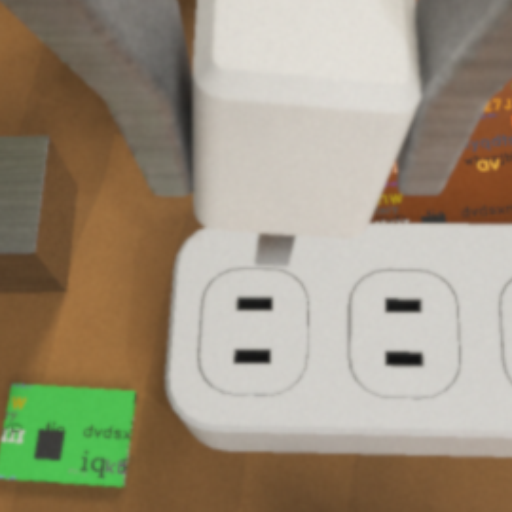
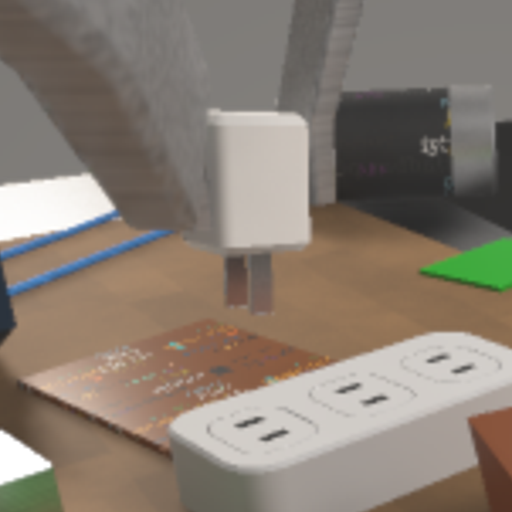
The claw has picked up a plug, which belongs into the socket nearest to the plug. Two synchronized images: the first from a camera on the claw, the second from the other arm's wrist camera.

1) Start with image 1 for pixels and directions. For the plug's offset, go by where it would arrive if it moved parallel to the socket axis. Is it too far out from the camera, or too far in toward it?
Too far out from the camera, 7 mm.
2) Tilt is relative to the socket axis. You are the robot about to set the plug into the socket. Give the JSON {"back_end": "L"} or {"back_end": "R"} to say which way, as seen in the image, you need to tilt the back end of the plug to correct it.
{"back_end": "L"}
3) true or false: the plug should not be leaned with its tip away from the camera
false
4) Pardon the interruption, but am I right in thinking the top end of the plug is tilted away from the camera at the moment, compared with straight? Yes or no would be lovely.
Yes
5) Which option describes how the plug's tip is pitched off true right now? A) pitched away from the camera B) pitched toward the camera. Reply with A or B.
B
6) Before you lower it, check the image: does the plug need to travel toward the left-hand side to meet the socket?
Yes
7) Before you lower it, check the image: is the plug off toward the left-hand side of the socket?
No
